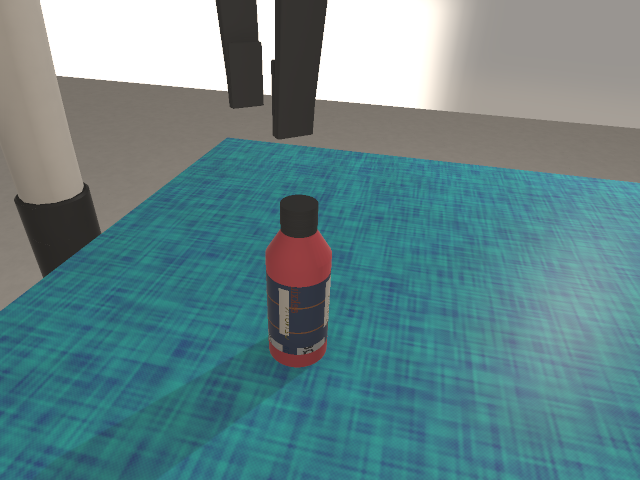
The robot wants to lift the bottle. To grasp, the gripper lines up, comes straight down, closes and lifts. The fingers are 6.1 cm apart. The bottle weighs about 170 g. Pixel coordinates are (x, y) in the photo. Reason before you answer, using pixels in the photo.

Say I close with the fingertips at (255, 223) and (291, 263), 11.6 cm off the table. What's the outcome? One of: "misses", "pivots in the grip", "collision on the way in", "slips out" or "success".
Way in: clear.
The fingers overlap it by 2.6 cm from their tips.
They meet a corner or a slope.
That's too steep for friction to hold.
Answer: slips out
